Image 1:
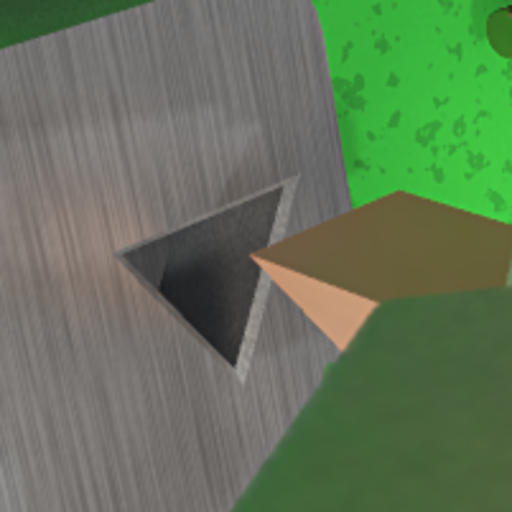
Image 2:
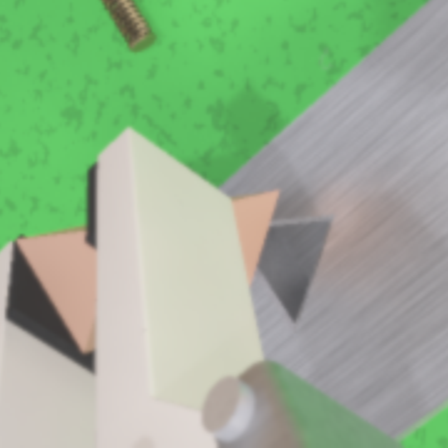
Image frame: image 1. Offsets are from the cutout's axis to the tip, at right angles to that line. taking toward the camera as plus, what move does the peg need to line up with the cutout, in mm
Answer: +5 mm

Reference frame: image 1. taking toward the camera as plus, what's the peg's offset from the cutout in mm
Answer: -5 mm

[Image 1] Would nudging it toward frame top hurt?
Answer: Yes

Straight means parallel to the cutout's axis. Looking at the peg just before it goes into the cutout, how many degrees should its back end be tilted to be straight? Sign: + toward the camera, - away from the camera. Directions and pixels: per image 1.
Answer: -3°

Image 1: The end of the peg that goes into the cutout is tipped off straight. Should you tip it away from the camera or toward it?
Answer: toward

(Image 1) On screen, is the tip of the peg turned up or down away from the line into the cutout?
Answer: up

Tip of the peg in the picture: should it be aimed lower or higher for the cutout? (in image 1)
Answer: lower
